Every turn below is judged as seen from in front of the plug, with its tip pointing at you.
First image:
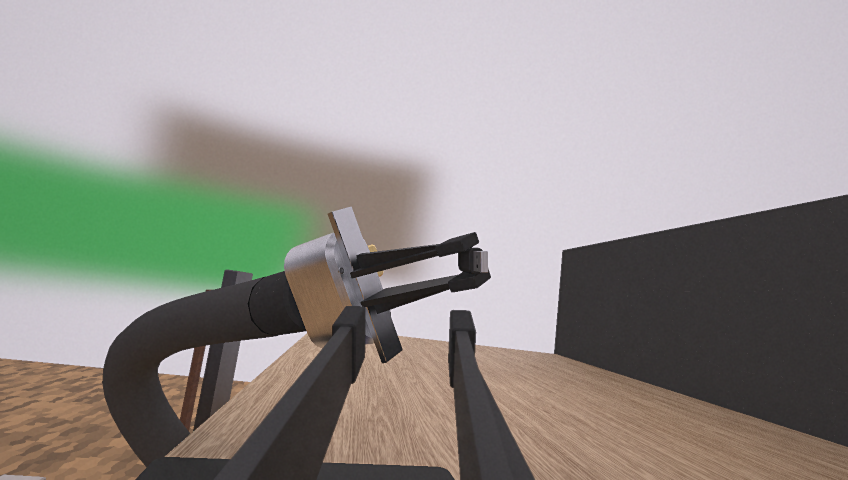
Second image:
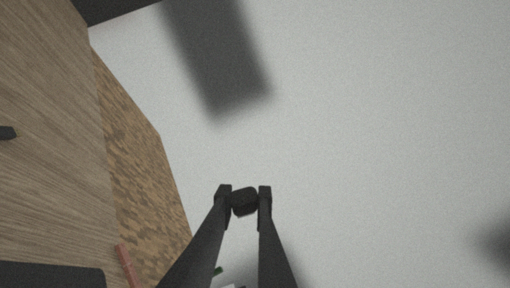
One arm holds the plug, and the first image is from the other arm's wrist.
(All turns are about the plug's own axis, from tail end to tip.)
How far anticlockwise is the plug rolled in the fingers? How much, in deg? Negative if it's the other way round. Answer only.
-19

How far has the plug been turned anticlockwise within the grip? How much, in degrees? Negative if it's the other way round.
-19
